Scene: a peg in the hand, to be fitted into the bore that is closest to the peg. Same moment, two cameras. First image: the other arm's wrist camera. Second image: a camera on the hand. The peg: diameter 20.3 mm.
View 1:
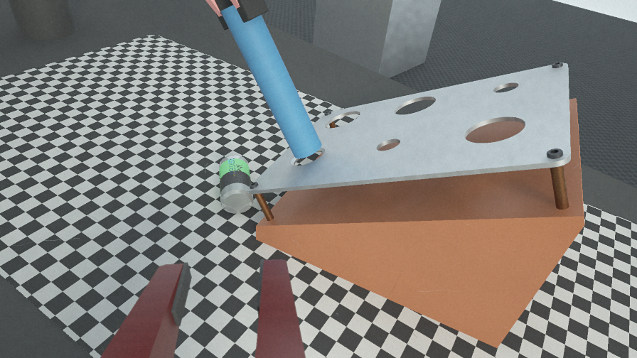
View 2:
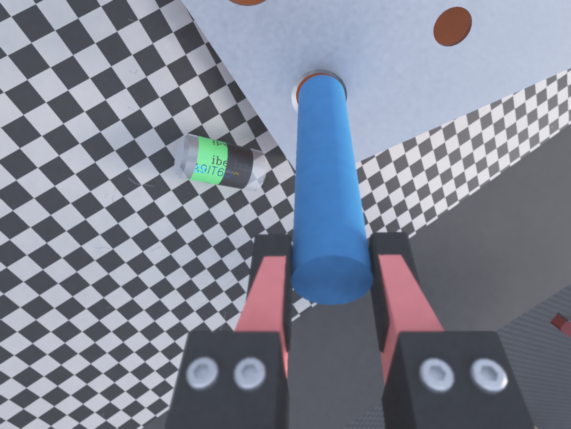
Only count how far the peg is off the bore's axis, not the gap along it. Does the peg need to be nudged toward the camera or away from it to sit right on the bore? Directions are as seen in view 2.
Away from it

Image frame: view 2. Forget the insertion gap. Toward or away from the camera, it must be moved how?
Away from the camera

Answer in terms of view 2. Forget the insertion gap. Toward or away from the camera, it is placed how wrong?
Too much toward the camera

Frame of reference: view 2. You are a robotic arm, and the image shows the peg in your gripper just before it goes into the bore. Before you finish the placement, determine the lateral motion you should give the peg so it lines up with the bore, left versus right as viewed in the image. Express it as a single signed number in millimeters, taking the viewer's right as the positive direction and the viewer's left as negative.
-1.1 mm

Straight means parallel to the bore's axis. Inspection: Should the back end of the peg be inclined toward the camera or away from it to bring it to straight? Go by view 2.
The back end should be inclined 3.4° toward the camera.

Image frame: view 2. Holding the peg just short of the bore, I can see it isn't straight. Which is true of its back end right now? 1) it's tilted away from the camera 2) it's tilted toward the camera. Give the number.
1
